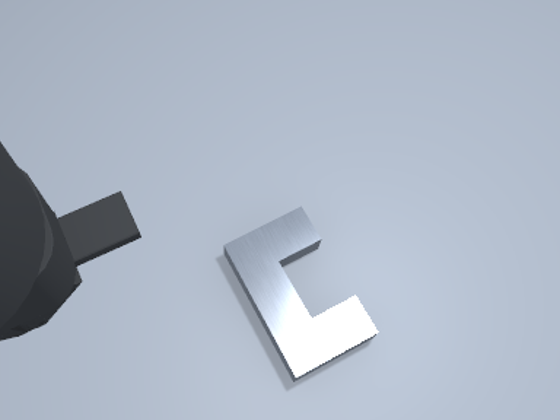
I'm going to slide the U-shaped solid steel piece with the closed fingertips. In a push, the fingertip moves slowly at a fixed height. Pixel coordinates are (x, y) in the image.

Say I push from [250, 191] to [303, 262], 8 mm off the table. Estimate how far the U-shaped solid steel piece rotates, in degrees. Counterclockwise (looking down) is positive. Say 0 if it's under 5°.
-10
